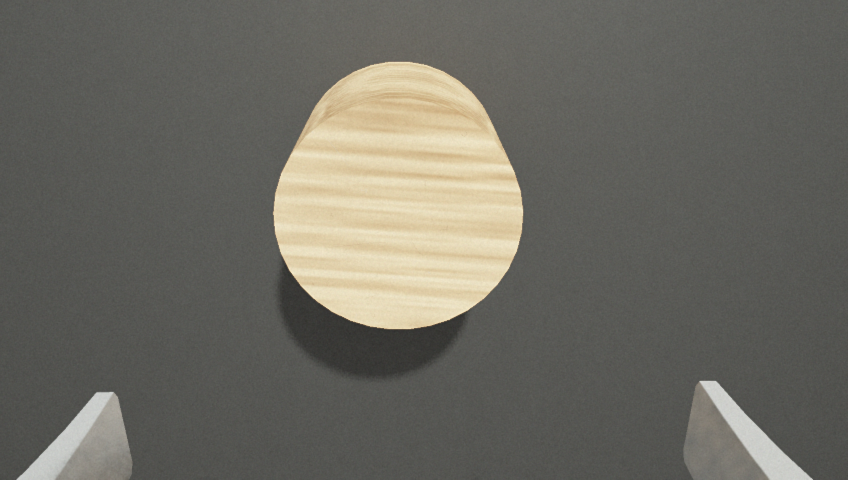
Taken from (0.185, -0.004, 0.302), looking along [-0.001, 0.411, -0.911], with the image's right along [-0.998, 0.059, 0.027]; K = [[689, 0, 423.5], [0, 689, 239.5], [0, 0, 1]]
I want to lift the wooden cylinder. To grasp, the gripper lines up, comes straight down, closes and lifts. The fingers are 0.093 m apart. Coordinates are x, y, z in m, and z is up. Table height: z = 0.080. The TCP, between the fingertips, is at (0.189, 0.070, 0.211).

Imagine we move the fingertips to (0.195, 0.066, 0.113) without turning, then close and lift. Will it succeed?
Yes.

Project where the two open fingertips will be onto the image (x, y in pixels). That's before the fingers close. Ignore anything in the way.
(226, 198) and (544, 194)

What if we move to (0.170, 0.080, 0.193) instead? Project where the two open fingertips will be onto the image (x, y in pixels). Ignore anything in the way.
(268, 404) and (742, 394)

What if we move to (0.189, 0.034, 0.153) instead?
(183, 121) and (606, 117)

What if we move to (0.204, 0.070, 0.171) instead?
(122, 312) and (550, 305)
